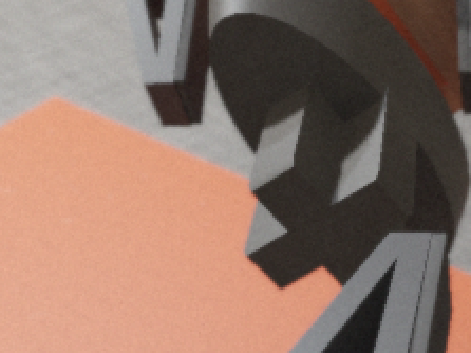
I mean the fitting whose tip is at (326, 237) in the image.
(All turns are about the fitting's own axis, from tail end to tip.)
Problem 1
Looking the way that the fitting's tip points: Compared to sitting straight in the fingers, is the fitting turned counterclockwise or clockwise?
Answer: clockwise
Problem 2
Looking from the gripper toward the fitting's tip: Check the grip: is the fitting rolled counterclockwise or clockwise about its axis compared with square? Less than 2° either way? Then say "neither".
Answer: clockwise
